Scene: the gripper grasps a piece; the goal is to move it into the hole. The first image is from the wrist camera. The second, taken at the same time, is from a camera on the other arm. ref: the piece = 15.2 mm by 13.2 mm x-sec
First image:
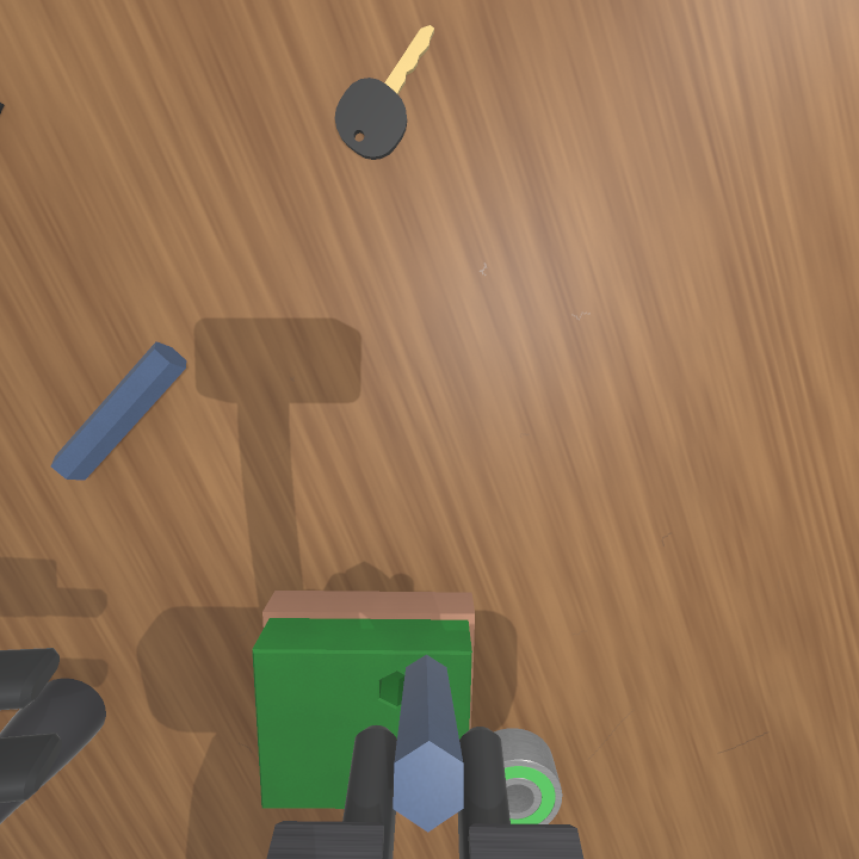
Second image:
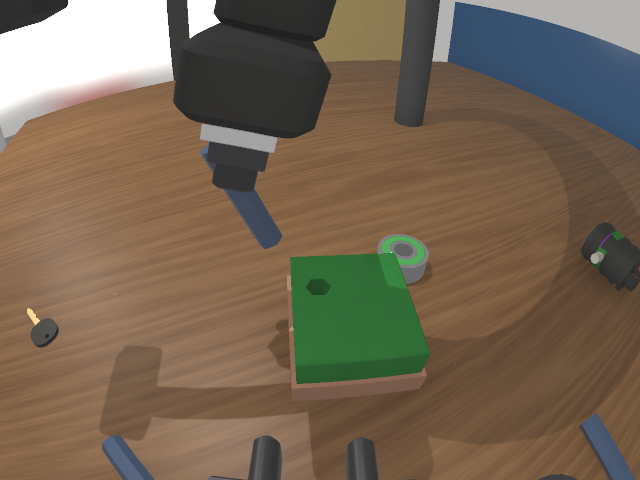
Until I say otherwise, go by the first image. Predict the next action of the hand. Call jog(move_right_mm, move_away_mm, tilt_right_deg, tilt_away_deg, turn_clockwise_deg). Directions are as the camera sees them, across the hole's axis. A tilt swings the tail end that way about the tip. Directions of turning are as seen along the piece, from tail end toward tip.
jog(-10.1, 28.2, 0, 24, 0)
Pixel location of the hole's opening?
x=396, y=690
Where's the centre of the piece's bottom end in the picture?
x=426, y=680
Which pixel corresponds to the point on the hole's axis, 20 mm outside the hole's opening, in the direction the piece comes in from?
x=392, y=732
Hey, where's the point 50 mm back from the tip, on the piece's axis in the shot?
x=427, y=747
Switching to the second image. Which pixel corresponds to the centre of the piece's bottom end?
x=271, y=240
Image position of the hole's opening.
x=318, y=286
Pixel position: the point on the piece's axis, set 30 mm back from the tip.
x=246, y=201
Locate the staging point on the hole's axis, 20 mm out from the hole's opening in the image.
x=319, y=262
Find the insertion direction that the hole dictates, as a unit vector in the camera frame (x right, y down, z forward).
[-0.03, 0.78, 0.63]
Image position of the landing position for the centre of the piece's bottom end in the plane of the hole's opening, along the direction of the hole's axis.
x=273, y=274
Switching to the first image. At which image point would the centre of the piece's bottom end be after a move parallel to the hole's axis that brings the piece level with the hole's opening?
x=426, y=626
